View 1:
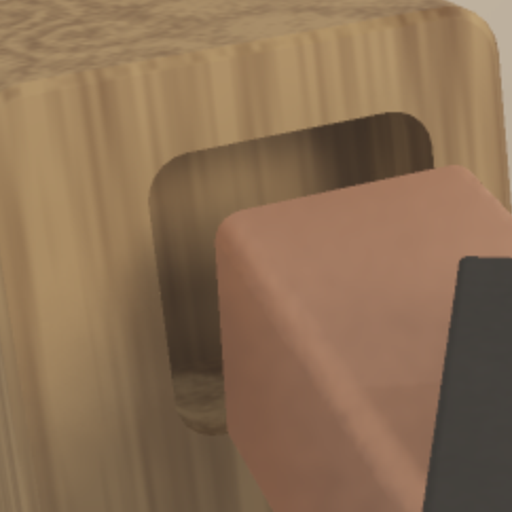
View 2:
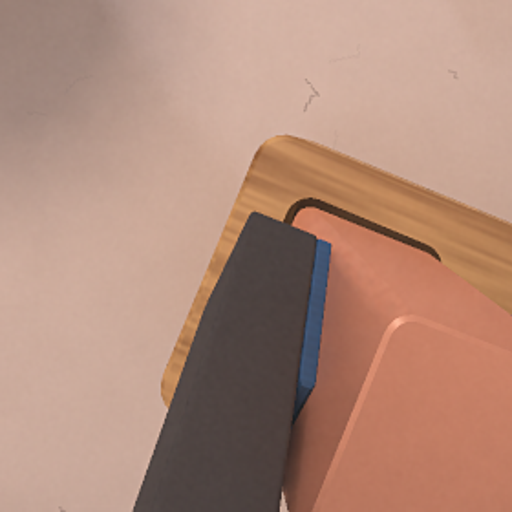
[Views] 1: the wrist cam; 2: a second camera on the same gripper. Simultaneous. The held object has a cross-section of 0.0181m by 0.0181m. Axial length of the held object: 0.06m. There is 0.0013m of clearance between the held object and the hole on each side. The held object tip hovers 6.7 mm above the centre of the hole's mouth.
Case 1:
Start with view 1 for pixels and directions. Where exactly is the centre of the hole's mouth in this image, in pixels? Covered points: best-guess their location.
(305, 273)

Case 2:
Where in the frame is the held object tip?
(349, 303)

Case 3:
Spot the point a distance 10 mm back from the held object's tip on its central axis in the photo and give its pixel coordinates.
(407, 381)

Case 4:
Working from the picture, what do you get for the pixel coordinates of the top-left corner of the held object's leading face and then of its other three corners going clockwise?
(211, 213), (472, 157), (472, 383), (226, 448)

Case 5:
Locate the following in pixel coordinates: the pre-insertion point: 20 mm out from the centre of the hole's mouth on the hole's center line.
(416, 368)

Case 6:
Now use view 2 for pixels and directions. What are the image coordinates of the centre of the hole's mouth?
(341, 299)

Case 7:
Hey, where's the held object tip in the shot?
(342, 301)

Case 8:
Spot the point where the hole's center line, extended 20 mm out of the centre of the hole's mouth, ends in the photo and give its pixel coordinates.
(331, 322)

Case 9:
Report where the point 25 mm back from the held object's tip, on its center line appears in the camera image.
(378, 353)

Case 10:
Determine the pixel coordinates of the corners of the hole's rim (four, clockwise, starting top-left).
(296, 189), (450, 254), (386, 411), (231, 345)

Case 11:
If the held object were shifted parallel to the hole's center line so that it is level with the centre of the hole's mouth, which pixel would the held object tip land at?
(344, 295)

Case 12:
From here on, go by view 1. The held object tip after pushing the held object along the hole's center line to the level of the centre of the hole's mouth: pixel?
(315, 274)

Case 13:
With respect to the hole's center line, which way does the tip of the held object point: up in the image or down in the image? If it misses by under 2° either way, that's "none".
up

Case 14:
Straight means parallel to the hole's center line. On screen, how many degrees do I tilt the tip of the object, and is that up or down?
12°, down

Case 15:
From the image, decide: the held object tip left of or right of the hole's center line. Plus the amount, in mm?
0.7 mm right

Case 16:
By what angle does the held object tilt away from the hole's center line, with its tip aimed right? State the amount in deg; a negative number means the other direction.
-1

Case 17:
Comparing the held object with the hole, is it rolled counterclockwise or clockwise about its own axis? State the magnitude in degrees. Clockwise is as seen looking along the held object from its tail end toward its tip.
0°
